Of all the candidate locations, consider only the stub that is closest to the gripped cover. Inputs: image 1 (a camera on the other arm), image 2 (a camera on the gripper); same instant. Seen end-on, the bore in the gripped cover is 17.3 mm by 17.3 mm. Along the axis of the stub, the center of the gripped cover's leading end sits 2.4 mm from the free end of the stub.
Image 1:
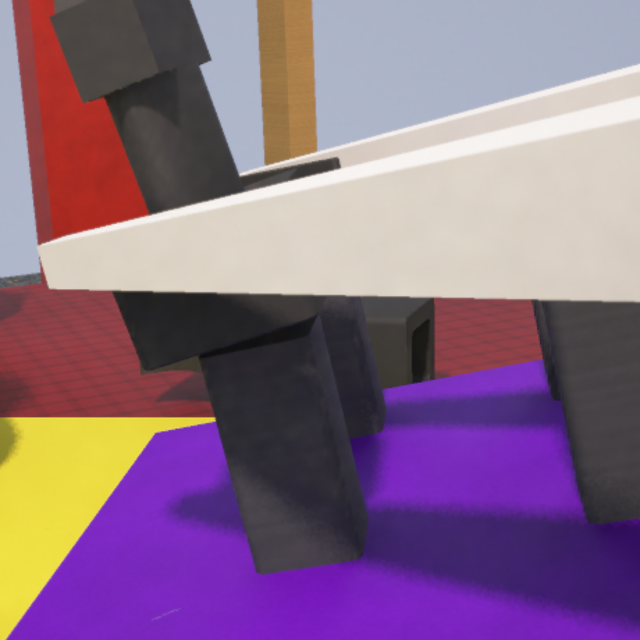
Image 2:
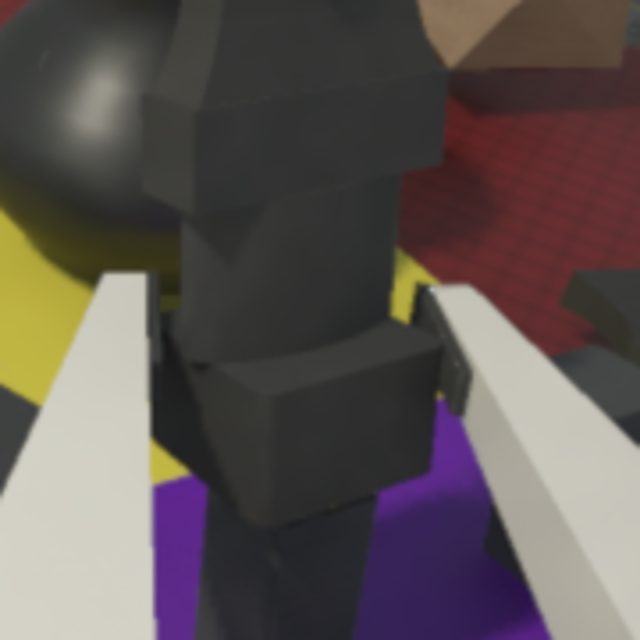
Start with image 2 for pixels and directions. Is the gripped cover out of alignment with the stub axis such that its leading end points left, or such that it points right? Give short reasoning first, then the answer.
Leading end at x=285, y=454
50 mm back along its center line: x=298, y=71
If it were straight, that would be at x=333, y=80
The difference has a component of 36.6 px left
At about 9.08 px/mm, that's 36.6 / 9.08 = 4.0 mm
Its rear end leans asin(4.0 / 50) = 5° that way, so its leading end points right
=> right
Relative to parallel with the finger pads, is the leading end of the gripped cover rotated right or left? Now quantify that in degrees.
right, 4°
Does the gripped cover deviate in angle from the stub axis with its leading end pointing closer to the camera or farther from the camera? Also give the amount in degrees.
closer, 4°
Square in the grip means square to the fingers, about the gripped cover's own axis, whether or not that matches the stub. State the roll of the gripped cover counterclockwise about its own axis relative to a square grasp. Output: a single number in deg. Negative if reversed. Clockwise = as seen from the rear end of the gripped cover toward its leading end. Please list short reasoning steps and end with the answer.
Across its leading end, its midline runs from x=198, y=482 to x=367, y=428
Square in the fingers, that would run from x=182, y=455 to x=390, y=453
So it's rolled about 30° counterclockwise
=> 30
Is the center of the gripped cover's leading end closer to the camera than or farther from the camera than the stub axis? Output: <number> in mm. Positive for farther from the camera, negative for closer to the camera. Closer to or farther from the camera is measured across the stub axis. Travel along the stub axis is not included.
1.5
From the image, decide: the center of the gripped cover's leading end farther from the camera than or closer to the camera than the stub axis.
farther
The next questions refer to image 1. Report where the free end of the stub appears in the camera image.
x=260, y=334
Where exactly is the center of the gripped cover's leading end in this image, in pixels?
x=243, y=321
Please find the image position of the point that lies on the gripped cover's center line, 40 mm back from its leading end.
x=146, y=62
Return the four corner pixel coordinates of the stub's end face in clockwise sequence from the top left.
x=217, y=331, x=320, y=309, x=307, y=336, x=195, y=359
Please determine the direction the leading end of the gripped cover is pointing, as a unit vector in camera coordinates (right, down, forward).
[0.36, 0.91, 0.22]
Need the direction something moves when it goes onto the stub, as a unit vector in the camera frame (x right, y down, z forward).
[0.25, 0.94, 0.23]
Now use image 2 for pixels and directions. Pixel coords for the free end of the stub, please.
x=292, y=477
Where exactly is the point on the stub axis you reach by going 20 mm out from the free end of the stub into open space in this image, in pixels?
x=310, y=343
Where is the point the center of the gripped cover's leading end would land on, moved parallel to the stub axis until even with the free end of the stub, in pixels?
x=284, y=469
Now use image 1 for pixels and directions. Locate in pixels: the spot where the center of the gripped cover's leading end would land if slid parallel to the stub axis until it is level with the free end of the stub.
x=247, y=336
